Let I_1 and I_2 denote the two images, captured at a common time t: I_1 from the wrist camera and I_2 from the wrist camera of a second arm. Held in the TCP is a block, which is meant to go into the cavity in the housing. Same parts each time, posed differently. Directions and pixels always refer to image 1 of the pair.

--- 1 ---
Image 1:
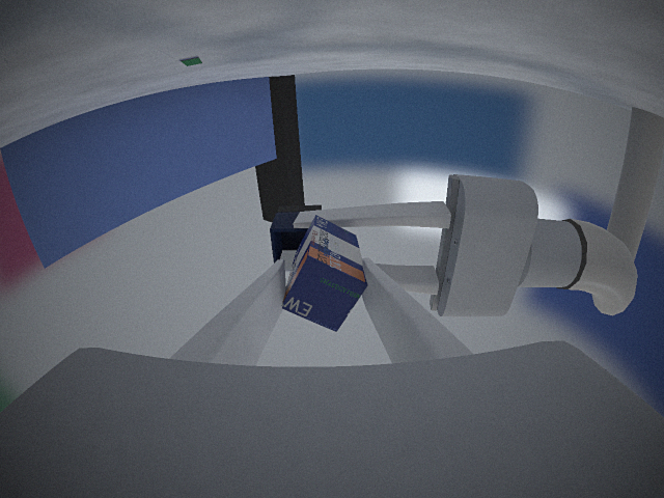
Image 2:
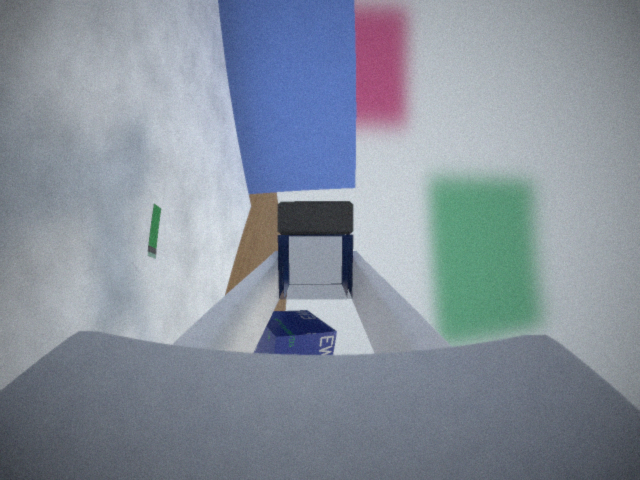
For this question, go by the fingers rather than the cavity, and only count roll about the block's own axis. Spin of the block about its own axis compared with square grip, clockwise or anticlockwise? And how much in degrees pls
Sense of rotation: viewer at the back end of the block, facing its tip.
Clockwise, 29 degrees

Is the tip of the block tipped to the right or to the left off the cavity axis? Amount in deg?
Right, 1 degree

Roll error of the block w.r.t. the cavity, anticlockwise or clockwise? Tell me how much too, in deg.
Clockwise, 29 degrees
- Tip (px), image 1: (325, 244)
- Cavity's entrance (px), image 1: (296, 251)
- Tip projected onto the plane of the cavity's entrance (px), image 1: (325, 237)

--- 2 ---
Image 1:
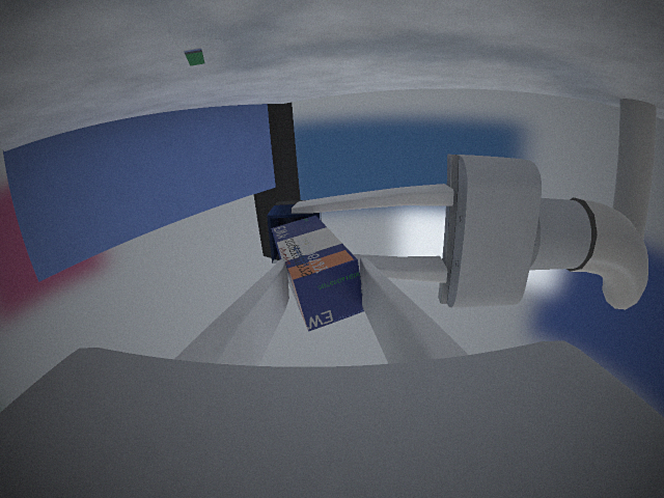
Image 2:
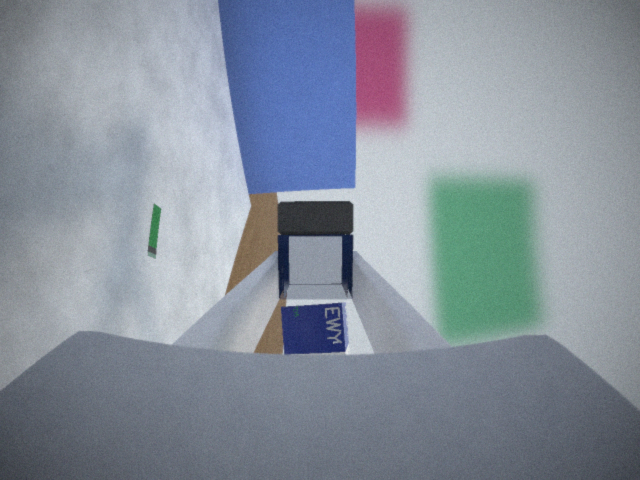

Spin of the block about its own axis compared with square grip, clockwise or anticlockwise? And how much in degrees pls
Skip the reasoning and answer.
Anticlockwise, 10 degrees

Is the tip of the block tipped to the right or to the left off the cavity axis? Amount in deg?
Left, 18 degrees

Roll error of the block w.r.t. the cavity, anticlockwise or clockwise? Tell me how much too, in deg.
Anticlockwise, 9 degrees
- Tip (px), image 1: (298, 242)
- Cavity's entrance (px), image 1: (294, 239)
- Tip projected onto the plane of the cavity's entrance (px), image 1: (299, 239)

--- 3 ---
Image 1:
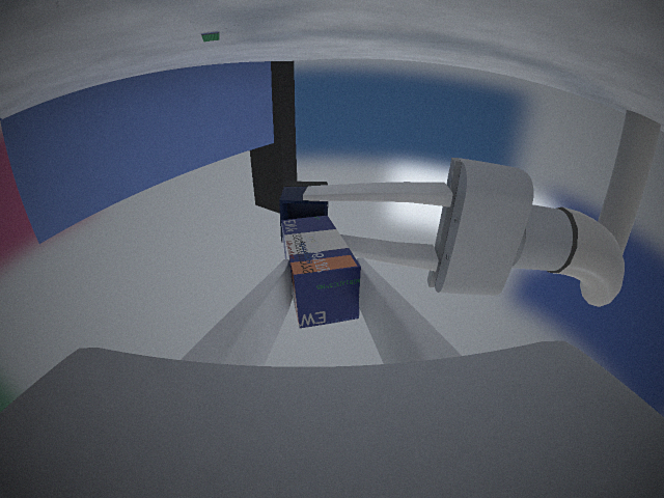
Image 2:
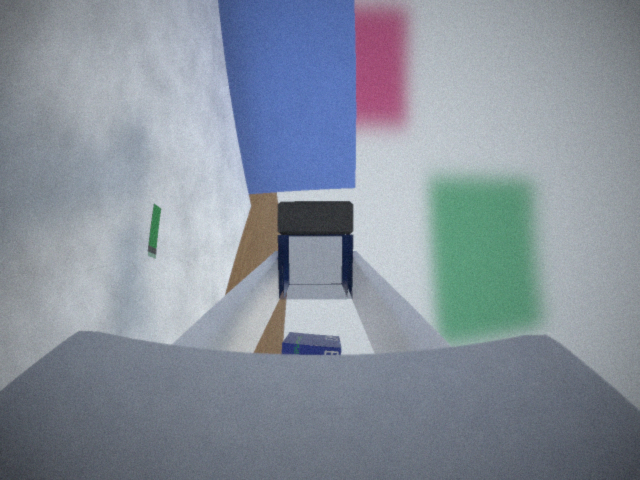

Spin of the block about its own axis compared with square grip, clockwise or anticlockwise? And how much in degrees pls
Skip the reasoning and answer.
0 degrees

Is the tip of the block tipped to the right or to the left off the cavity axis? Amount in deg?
Left, 11 degrees

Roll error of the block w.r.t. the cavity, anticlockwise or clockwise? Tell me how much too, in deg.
Anticlockwise, 3 degrees
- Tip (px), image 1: (306, 239)
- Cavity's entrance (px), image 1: (303, 222)
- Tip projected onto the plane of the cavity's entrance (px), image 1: (307, 221)

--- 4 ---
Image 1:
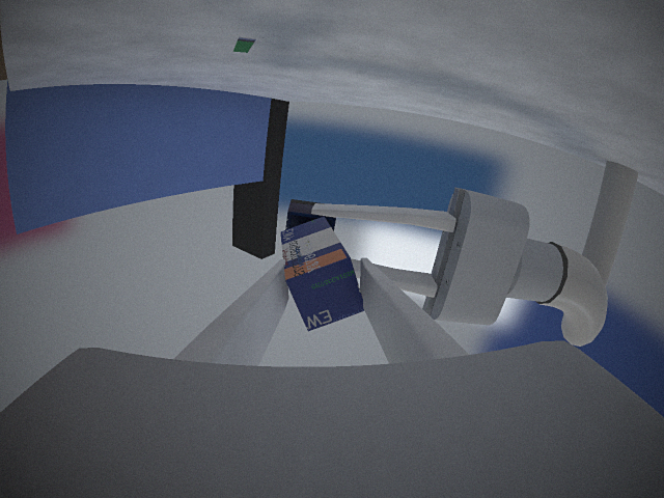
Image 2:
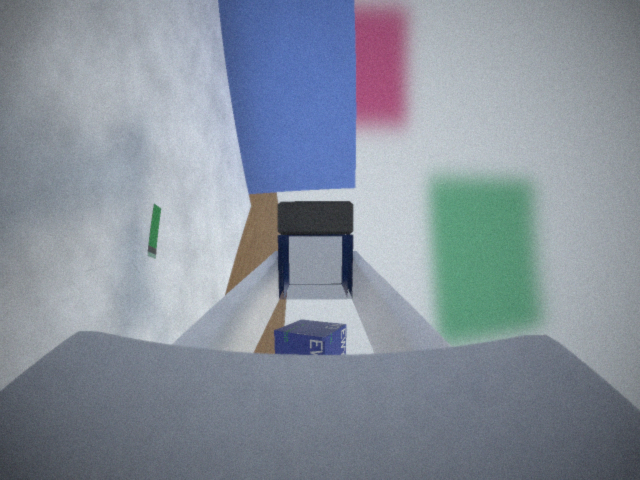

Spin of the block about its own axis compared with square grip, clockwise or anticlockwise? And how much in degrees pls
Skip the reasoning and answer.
Anticlockwise, 16 degrees

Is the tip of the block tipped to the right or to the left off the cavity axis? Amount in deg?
Left, 7 degrees

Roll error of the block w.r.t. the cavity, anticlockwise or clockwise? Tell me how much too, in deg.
Anticlockwise, 26 degrees
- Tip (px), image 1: (309, 244)
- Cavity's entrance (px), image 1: (308, 237)
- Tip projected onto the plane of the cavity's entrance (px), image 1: (309, 234)

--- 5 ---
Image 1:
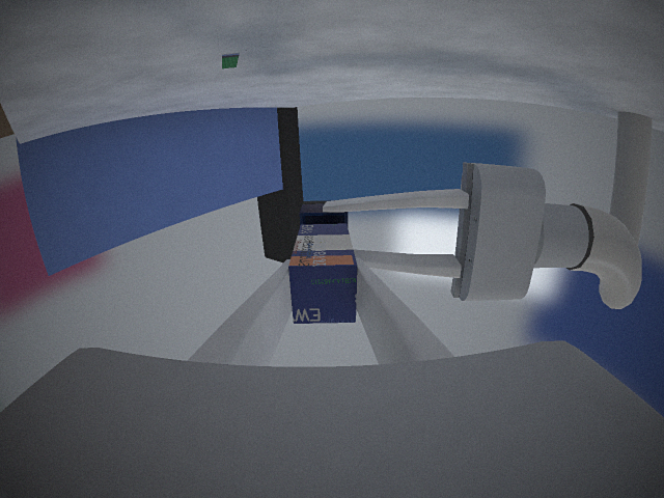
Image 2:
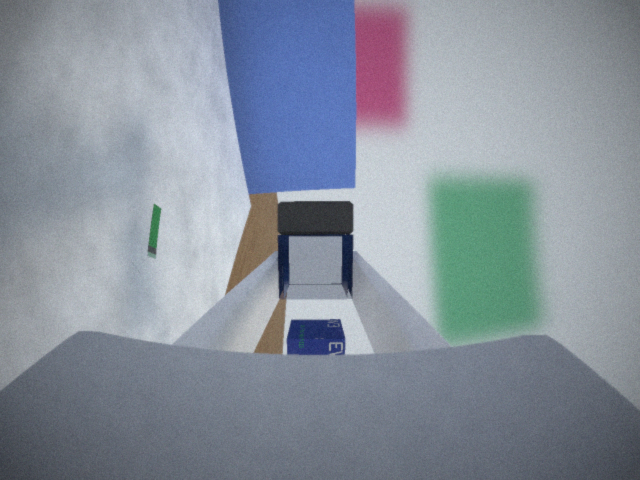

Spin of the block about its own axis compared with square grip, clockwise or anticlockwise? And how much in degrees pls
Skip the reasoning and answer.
0 degrees

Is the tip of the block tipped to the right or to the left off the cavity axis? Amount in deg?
0 degrees

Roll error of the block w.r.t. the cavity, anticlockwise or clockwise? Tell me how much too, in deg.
0 degrees
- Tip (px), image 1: (324, 245)
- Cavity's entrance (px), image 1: (324, 235)
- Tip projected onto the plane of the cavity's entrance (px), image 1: (324, 235)
